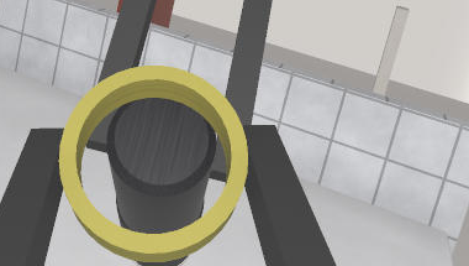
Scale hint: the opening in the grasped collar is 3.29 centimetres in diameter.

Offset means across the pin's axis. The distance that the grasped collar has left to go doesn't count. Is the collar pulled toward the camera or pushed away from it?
pulled
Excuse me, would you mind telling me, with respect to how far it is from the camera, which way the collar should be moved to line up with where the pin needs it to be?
Farther from the camera
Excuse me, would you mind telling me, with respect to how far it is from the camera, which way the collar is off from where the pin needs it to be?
Too near the camera
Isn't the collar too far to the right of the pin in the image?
No
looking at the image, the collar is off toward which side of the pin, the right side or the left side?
the left side
